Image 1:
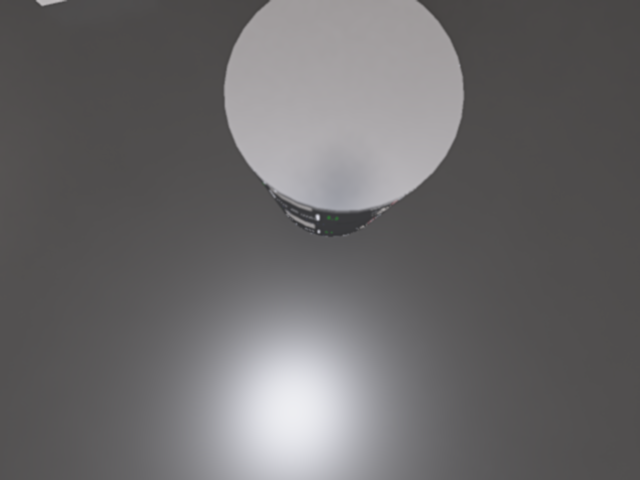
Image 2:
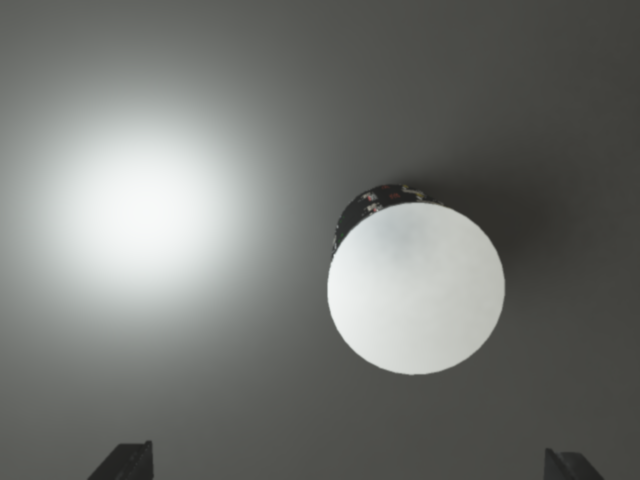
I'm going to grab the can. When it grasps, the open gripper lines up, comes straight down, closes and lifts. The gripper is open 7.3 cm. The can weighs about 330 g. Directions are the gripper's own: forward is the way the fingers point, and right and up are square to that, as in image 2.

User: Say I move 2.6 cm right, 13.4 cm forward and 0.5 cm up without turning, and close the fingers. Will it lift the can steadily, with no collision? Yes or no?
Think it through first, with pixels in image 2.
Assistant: Open fingertips: (320, 279) and (501, 280)
Their height above the table: 10.3 cm
Way in: clear.
The fingers overlap it by 1.9 cm from their tips.
Width at the pads: 6.5 cm
Once gripped, the pads press on it head-on.
Weight: about 330 g
Center of mass: (400, 260), 0.0 cm horizontally from the middle of where it's gripped
The pads can hold that.
Answer: Yes

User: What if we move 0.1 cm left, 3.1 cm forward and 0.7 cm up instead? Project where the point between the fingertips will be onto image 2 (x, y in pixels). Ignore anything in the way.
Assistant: (343, 368)

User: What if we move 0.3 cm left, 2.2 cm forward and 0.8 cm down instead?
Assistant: (333, 443)

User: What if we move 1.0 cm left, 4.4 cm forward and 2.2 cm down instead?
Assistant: (306, 453)
